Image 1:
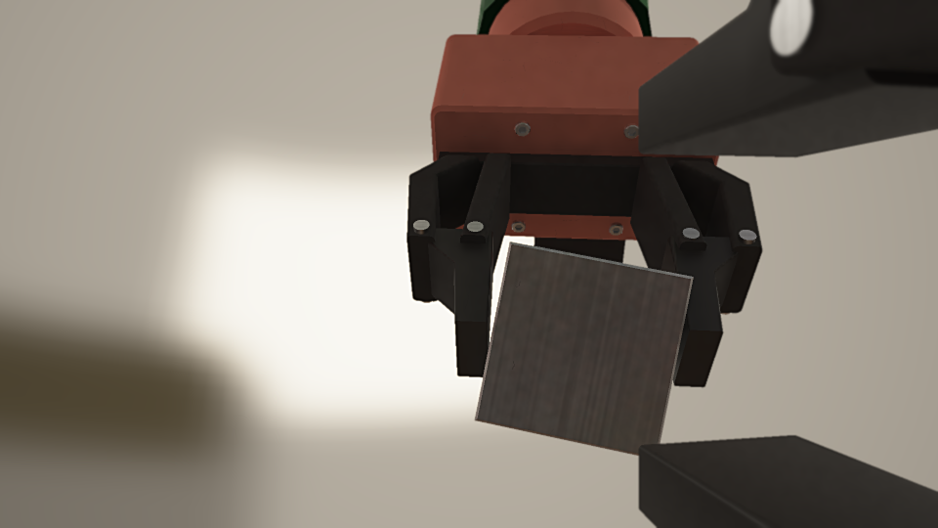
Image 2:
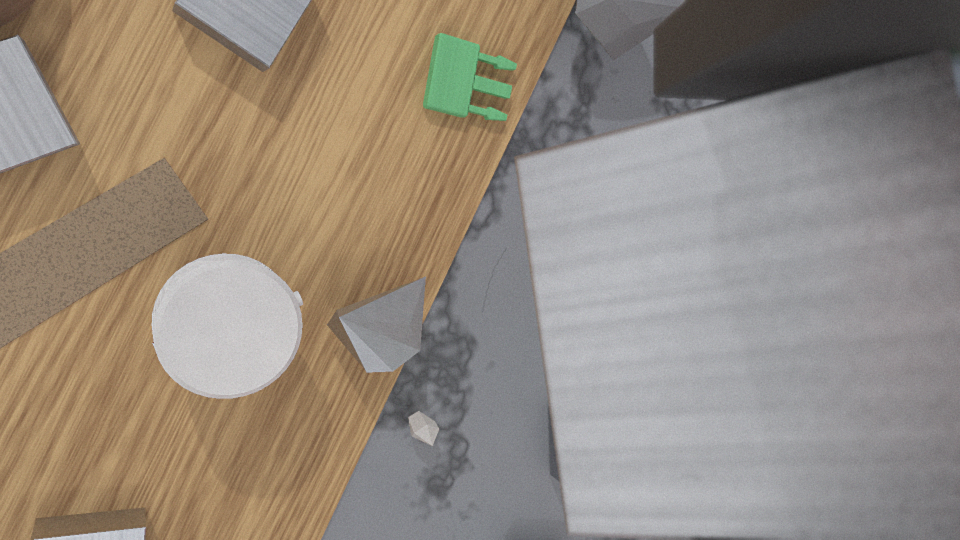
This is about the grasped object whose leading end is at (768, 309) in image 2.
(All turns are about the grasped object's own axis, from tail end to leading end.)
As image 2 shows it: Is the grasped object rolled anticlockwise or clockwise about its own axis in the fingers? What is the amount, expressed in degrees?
anticlockwise, 9°
